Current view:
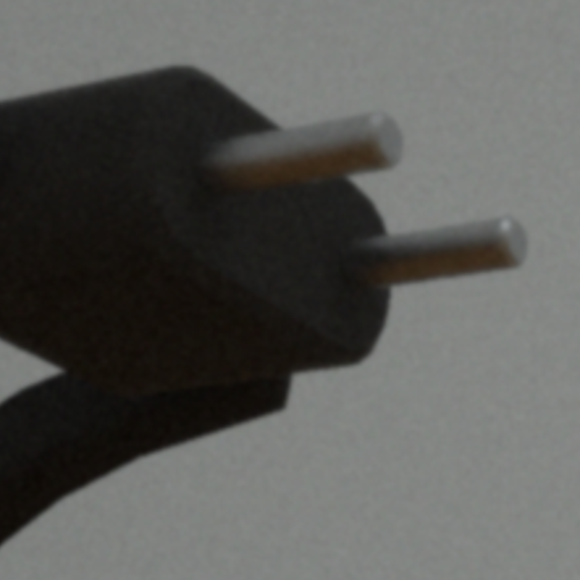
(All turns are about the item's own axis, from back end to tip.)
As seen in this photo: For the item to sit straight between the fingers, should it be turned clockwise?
Yes
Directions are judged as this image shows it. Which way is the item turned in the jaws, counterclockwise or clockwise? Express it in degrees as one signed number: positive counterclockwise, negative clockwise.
5
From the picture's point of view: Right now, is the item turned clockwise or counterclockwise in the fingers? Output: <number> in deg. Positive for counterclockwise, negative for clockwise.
5
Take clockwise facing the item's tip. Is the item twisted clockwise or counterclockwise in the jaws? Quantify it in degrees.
5 deg counterclockwise
